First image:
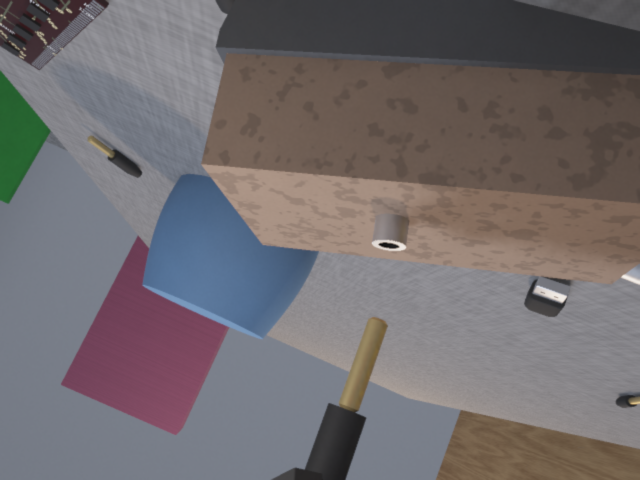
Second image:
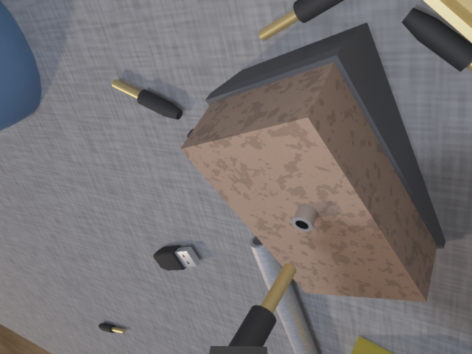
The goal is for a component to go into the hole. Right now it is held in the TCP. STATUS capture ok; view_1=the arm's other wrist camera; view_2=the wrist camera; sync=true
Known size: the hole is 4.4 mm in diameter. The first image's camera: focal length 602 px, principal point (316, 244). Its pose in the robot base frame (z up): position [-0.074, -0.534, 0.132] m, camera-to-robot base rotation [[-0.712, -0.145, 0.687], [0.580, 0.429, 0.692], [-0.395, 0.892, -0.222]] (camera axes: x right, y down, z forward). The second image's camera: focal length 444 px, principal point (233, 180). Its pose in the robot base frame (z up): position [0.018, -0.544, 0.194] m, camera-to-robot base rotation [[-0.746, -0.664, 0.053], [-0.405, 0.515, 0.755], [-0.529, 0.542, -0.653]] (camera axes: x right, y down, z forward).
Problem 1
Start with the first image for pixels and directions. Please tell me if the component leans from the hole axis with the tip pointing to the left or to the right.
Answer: right

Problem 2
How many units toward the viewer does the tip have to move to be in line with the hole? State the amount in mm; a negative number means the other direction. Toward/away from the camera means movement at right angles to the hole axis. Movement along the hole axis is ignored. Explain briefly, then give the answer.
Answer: The first image: tip at (379, 319), hole at (388, 245)
The second image: tip at (290, 267), hole at (301, 224)
Let g be the gap along the axis, d the offset away from the first image's camera, and s the offset to the right in the first image
s ≈ 0.0 mm
In the first image it looks 14.5 mm out along the axis: 0.96 g + 0.29 d = 14.5
In the second image it looks 1.6 mm across the axis (right is positive): -0.78 d + 0.62 s = 1.6
Solving: g = 15.7 mm, d = -2.1 mm
Answer: -2.1
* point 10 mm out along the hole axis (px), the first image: (382, 293)
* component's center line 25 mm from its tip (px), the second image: (251, 336)
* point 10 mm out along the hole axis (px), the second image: (291, 250)
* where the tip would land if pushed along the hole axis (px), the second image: (307, 224)
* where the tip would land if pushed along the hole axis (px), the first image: (389, 242)

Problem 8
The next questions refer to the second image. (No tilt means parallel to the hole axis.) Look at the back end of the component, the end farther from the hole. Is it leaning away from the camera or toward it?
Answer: Toward it
